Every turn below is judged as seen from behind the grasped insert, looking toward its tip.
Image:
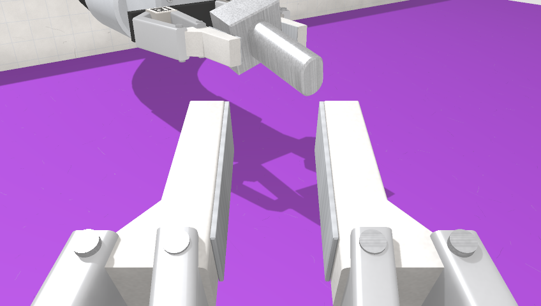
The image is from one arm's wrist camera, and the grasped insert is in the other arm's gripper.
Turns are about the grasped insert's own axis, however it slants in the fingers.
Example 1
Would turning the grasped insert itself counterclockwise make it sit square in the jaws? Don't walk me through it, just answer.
yes
